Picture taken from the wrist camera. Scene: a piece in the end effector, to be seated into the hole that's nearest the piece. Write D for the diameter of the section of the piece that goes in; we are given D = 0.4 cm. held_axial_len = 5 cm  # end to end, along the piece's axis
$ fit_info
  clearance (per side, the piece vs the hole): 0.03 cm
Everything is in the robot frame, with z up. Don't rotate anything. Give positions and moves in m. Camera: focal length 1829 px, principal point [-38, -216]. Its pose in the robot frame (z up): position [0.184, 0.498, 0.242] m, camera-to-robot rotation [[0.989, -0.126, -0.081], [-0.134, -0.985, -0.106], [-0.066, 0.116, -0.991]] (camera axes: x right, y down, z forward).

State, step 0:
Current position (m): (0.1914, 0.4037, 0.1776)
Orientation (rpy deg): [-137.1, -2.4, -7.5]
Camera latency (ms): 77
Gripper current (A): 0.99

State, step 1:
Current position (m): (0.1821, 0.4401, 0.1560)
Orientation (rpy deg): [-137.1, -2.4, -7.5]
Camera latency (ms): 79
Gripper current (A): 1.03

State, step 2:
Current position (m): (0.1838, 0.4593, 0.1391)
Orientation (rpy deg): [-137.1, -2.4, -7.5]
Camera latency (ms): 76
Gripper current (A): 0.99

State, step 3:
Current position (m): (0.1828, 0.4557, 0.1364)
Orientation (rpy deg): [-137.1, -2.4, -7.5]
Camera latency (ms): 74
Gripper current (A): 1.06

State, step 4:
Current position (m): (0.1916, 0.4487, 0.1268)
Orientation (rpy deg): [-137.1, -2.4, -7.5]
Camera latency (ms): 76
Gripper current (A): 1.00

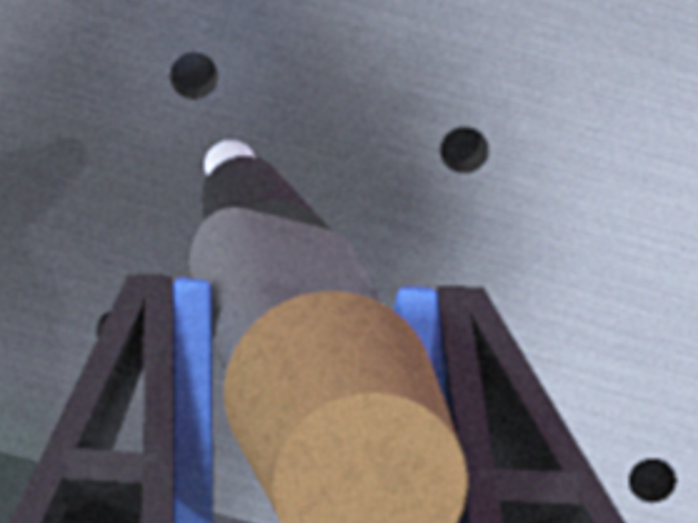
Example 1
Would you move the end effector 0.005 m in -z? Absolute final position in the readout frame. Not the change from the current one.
(0.1916, 0.4487, 0.1218)

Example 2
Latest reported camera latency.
76 ms

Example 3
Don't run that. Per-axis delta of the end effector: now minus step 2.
(0.0078, -0.0106, -0.0123)
